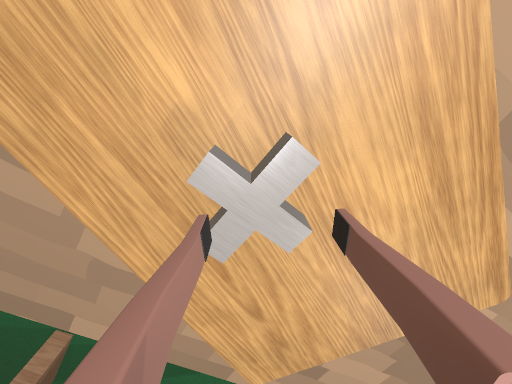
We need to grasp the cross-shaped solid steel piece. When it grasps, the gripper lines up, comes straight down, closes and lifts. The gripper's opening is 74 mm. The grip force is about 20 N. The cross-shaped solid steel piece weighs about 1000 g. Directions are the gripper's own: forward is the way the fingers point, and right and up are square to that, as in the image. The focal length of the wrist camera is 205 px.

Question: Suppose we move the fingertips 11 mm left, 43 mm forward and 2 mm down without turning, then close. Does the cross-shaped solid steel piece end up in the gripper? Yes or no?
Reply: Yes

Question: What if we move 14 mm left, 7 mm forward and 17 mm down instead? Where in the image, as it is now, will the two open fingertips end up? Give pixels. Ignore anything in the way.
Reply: (193, 245) and (305, 240)

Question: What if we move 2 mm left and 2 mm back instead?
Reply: (206, 230) and (331, 224)
